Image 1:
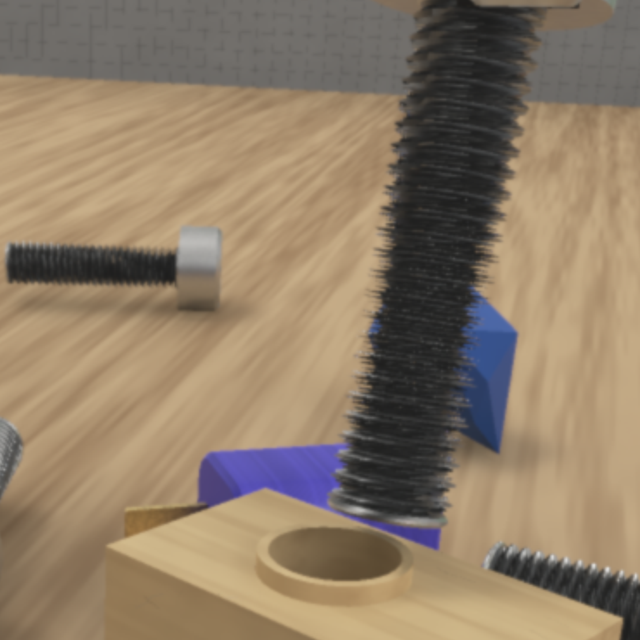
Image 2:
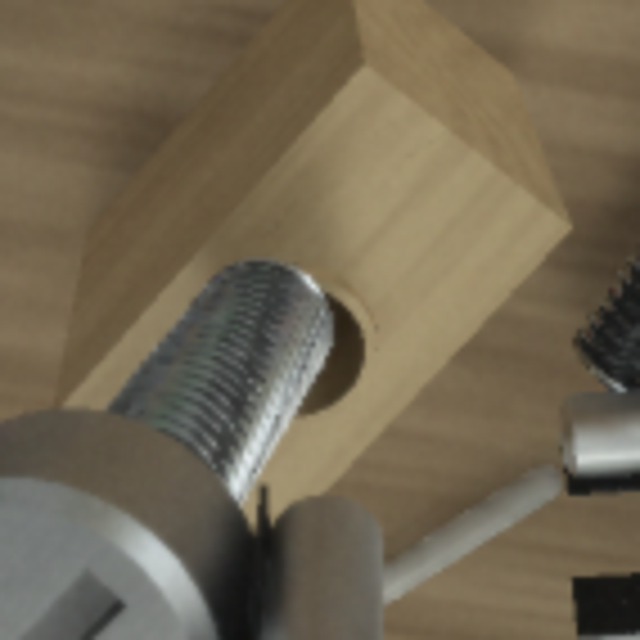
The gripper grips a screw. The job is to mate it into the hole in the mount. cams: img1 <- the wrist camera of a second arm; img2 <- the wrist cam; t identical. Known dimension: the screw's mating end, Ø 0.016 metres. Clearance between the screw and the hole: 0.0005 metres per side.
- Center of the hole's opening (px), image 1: x=334, y=553
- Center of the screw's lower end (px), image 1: x=386, y=515
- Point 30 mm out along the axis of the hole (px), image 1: x=353, y=322
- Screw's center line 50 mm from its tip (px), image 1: x=461, y=114
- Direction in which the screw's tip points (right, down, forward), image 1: [-0.15, 0.97, 0.17]
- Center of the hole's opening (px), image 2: x=292, y=352
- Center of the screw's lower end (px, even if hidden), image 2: x=266, y=320
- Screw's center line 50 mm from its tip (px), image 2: x=135, y=511
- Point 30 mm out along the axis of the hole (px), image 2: x=299, y=489
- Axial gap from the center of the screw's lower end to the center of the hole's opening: 4.3 mm
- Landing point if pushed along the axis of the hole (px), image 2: x=266, y=303
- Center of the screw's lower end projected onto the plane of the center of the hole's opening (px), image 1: x=383, y=546
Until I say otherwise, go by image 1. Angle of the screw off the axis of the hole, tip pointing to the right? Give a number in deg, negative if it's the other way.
-5
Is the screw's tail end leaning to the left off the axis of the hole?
No
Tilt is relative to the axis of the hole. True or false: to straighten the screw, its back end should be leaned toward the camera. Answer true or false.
true
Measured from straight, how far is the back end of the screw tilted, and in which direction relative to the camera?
14°, away from the camera
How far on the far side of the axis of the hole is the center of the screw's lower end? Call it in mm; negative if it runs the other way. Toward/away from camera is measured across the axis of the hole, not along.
+3.4
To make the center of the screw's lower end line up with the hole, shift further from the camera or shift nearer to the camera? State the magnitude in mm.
Nearer, 3.4 mm
